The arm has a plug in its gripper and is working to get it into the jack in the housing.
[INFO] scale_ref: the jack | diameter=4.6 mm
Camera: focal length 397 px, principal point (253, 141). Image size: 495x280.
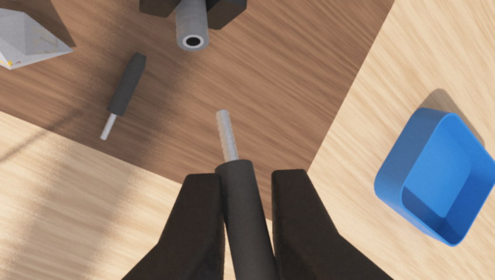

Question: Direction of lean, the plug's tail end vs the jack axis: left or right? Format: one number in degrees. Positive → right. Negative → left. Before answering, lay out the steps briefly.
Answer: Tip at (221, 111)
30 mm back along its center line: (242, 208)
If it were straight, that would be at (231, 210)
The difference has a component of 10.8 px right
At about 3.75 px/mm, that's 10.8 / 3.75 = 2.9 mm
Its tail end leans asin(2.9 / 30) = 6° that way, so its tip points left
Final answer: 6
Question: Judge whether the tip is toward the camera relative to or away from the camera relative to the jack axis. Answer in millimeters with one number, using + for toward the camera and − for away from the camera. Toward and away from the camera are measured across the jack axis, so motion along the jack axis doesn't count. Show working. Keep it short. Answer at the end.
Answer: Tip at (221, 111), jack at (193, 41)
Gap along the axis ≈ 23.3 mm
Pushed straight in, it lands at (214, 47)
Its miss has a component of 7.0 px away from the camera
Scale that way ≈ 1.99 px/mm
Offset = 7.0 / 1.99 = 3.5 mm
Final answer: -3.5
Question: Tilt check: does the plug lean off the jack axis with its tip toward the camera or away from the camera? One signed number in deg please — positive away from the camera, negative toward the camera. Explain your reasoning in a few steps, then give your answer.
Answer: If it were straight, the plug would be seen about 62° from end-on
It's seen about 62° from end-on
Its tail end leans 62 - 62 = 0°
Final answer: 0
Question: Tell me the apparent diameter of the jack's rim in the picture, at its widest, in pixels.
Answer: 15
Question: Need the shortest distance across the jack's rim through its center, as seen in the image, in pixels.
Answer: 9
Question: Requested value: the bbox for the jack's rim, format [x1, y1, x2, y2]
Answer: [185, 36, 200, 46]
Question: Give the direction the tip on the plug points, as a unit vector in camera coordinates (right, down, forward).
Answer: [-0.22, -0.89, 0.39]
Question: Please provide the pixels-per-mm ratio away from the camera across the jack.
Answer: 2.0
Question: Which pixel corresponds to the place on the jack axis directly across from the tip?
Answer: (198, 107)
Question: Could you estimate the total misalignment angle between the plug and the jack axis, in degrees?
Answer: 6
